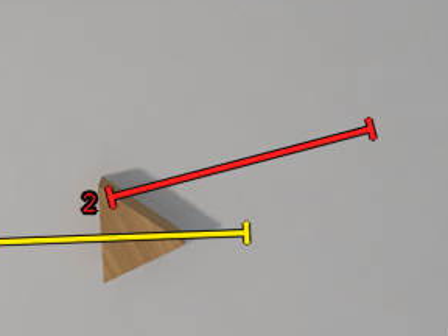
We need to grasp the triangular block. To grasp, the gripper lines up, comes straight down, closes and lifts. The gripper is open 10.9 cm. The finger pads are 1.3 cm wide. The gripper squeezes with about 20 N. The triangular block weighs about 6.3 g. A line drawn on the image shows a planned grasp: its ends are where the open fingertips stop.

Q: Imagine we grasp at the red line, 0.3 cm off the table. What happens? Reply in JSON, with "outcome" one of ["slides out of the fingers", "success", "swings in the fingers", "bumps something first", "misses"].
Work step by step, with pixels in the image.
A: Open fingertips: [110, 197] and [370, 128]
Way in: a finger hits the triangular block at [111, 220].
Answer: {"outcome": "bumps something first"}
